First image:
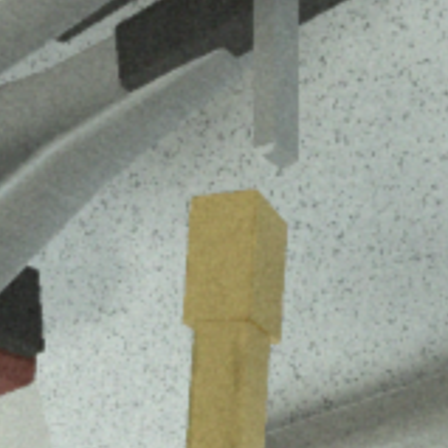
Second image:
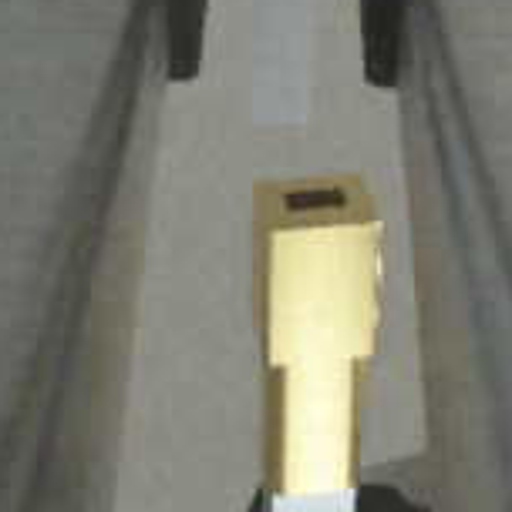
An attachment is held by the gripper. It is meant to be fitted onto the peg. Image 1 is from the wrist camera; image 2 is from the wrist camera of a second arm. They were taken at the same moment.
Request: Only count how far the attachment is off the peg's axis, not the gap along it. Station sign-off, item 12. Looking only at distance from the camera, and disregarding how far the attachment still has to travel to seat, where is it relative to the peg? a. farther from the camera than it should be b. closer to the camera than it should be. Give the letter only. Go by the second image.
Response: b

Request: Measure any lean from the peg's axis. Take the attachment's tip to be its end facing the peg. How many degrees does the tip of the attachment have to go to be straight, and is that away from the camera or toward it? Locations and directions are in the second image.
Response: 4°, toward the camera

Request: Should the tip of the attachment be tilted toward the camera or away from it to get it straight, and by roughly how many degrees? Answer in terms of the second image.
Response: Toward the camera, 4°

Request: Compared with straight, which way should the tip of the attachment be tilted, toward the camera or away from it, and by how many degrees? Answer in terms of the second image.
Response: Toward the camera, 4°

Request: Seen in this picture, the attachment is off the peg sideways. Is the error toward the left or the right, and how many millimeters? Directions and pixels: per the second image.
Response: Toward the right, 3.6 mm
